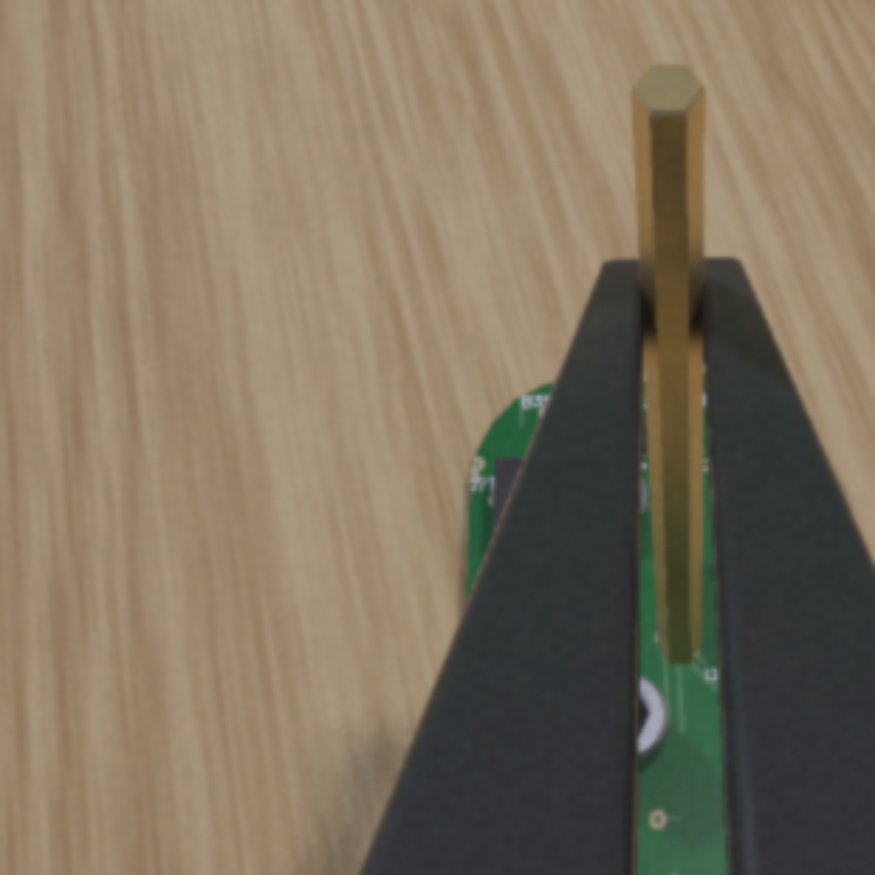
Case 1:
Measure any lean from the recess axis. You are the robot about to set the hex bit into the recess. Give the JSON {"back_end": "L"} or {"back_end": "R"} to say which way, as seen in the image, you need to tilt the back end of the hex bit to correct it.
{"back_end": "R"}
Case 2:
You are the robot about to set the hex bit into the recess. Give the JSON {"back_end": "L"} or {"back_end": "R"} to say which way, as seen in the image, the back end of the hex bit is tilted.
{"back_end": "L"}
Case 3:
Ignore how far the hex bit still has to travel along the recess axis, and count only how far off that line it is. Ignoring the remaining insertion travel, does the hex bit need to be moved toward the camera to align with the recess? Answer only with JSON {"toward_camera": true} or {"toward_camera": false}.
{"toward_camera": true}
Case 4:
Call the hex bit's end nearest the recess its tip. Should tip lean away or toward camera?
away
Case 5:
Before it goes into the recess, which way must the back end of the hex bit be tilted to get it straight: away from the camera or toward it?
The back end must be tilted 2° toward the camera.
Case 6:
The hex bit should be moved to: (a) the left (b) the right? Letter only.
a
